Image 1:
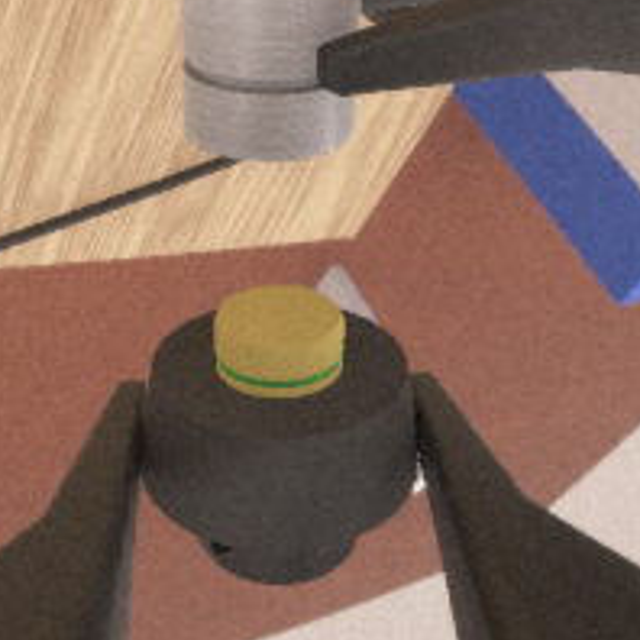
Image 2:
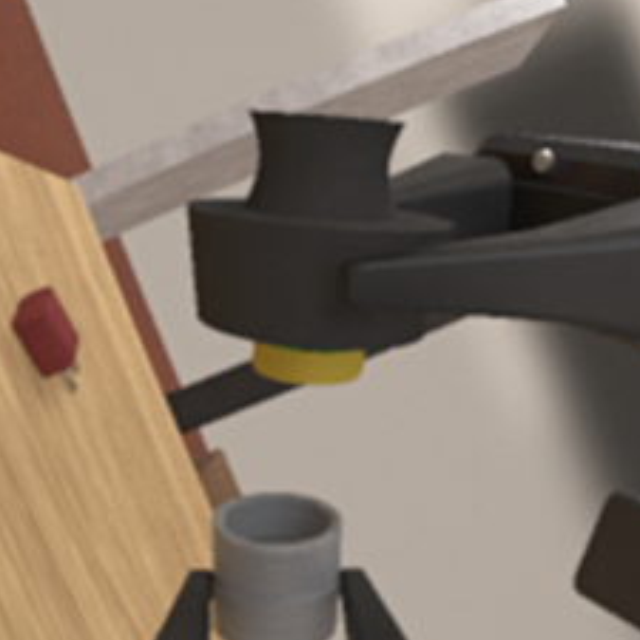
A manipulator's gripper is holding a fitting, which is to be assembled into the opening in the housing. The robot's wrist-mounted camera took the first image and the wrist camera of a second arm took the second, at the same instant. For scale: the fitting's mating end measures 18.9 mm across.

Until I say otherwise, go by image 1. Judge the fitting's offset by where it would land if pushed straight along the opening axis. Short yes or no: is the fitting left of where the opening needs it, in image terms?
No
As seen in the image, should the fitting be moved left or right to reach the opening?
Left
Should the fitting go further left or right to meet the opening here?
left
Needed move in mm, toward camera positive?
-4.3 mm
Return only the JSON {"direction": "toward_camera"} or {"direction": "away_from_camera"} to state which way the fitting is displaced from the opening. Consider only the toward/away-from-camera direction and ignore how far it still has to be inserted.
{"direction": "toward_camera"}
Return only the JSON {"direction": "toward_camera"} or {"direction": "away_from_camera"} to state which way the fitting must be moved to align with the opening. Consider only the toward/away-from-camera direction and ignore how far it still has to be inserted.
{"direction": "away_from_camera"}
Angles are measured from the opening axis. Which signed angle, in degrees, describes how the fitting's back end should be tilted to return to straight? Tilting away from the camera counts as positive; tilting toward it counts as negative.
+4°
